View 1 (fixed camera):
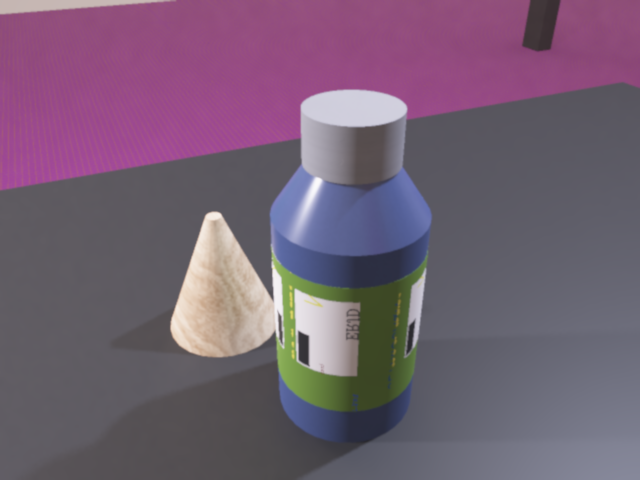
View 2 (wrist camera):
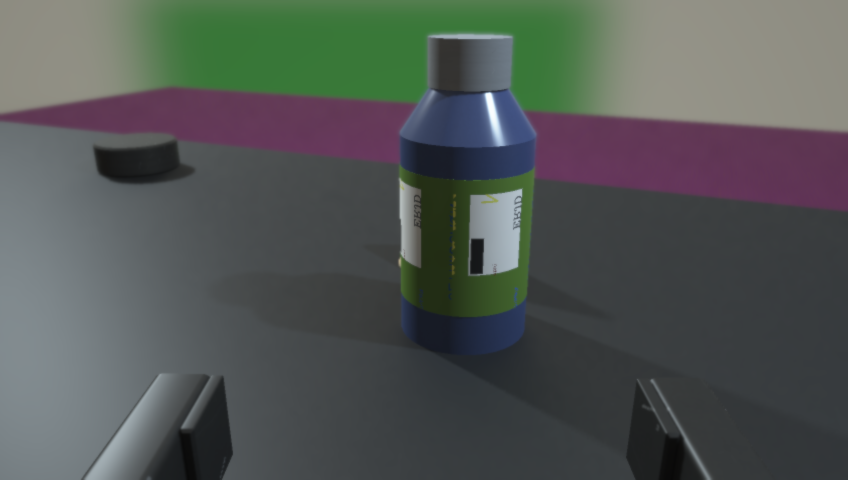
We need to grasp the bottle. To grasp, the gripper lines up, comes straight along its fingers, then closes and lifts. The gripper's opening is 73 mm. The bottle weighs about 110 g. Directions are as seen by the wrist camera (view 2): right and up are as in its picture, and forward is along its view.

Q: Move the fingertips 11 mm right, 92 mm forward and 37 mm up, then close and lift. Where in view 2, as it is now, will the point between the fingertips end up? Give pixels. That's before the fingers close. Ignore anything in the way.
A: (461, 224)

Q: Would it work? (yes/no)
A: no

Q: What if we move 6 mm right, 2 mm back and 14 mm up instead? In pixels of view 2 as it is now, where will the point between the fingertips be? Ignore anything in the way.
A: (460, 339)
